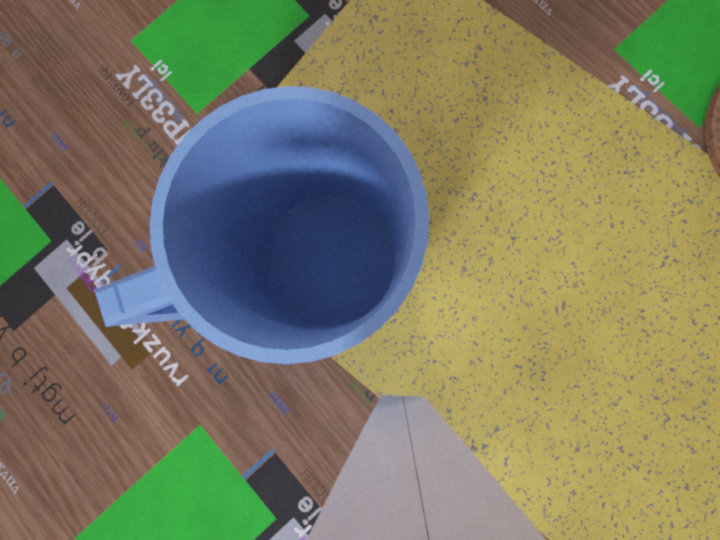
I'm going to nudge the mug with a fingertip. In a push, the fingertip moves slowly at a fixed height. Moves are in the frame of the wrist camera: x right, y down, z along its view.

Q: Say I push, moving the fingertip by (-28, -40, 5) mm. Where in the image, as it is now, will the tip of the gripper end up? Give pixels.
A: (318, 283)

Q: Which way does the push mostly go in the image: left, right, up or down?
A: up

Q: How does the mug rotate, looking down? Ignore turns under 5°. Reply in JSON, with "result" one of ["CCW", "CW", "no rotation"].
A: {"result": "no rotation"}
